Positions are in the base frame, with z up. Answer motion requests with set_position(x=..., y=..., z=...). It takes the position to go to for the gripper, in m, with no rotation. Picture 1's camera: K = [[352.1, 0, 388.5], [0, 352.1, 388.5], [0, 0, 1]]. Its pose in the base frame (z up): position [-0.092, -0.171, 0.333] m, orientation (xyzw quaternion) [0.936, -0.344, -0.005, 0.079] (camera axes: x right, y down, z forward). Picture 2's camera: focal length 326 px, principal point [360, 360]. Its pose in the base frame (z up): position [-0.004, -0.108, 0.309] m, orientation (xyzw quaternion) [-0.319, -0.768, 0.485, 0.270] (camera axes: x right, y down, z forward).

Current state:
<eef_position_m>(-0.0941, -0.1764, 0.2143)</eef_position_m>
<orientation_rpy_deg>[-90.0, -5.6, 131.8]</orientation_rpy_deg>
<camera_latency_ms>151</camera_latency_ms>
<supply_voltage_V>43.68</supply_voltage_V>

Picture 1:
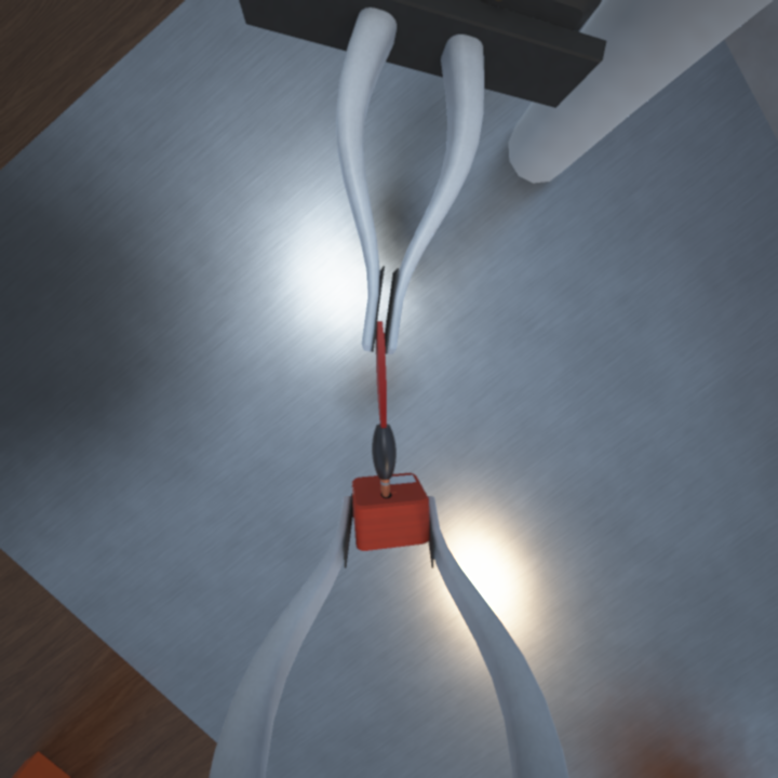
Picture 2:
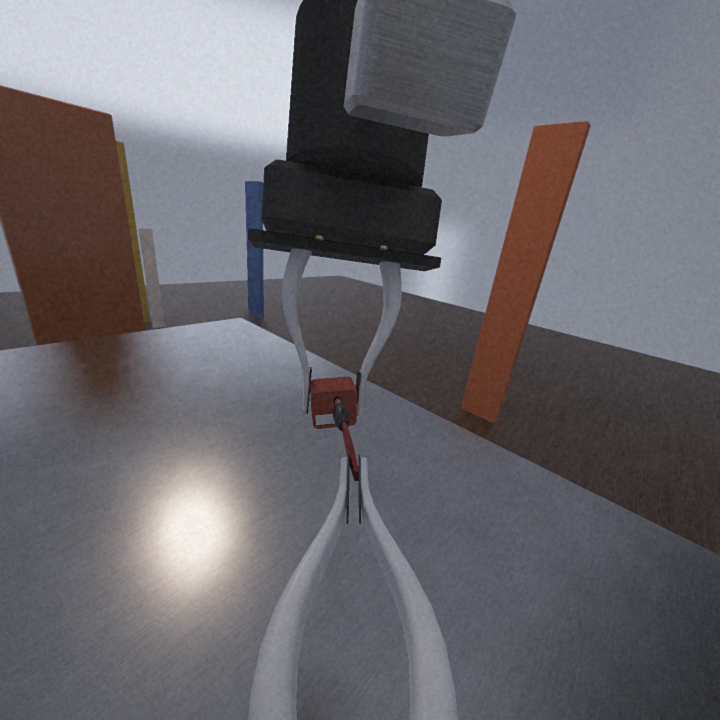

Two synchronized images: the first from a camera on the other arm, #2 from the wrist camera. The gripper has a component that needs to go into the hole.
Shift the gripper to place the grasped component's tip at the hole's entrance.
set_position(x=-0.0940, y=-0.1767, z=0.2143)
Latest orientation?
[-90.0, -5.6, 131.8]
